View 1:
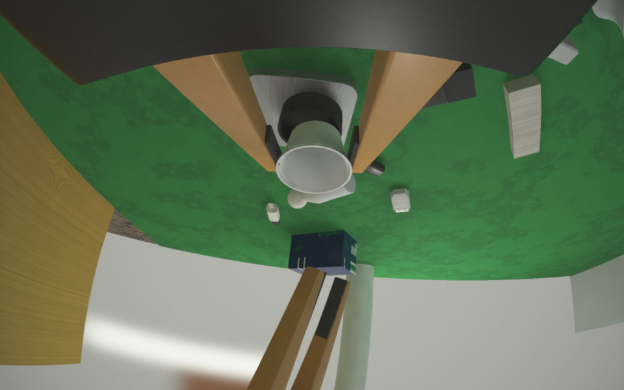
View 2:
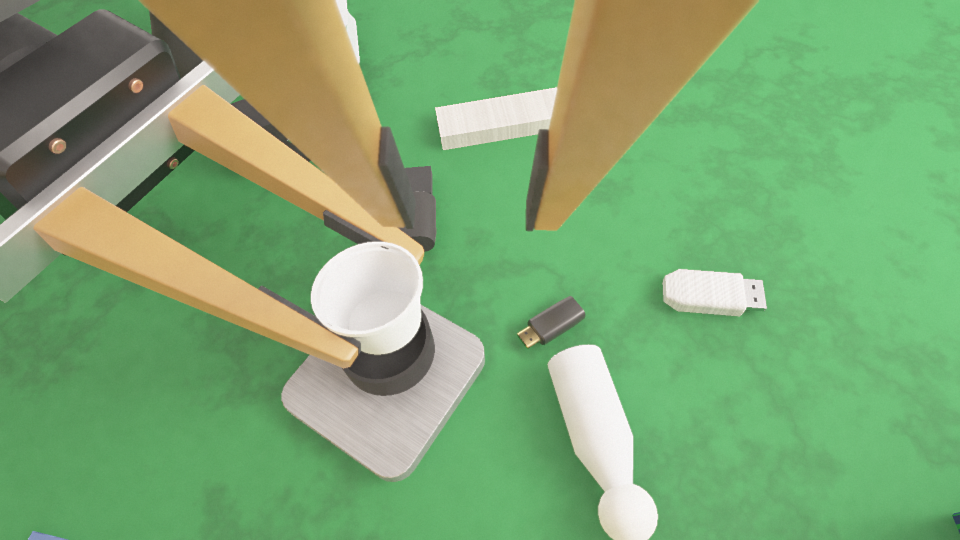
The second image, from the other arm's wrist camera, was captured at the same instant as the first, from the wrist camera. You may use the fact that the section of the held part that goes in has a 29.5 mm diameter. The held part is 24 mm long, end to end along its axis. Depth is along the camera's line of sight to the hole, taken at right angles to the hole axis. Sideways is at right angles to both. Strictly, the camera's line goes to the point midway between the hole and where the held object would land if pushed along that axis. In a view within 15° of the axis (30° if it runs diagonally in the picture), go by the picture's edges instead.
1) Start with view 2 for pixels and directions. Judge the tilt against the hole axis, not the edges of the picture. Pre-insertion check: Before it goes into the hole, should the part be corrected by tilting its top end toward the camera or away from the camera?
Its top end should be tilted 6° toward the camera.
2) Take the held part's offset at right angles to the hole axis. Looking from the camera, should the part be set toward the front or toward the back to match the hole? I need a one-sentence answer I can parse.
It should be set toward the front.
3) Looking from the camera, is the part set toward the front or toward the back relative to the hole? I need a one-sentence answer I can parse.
It is set toward the back.
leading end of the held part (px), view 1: (315, 139)
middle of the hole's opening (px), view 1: (309, 131)
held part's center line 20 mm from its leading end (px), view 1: (314, 165)
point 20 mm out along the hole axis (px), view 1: (305, 158)
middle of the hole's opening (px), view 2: (381, 336)
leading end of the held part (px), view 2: (383, 320)
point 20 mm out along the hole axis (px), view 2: (370, 313)
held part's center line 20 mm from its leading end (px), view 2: (369, 292)
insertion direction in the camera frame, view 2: [0.06, 0.51, 0.86]
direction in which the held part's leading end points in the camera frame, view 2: [0.12, 0.58, 0.81]
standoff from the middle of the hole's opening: 6.3 mm
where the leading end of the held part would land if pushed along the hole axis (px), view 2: (387, 328)
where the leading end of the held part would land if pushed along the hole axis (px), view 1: (316, 131)
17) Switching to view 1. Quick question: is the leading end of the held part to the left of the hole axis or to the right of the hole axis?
right
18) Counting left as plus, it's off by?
-4.2 mm
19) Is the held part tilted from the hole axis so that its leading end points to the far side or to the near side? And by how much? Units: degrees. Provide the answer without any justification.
far side, 5°
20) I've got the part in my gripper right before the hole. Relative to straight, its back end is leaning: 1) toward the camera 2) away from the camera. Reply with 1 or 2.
1
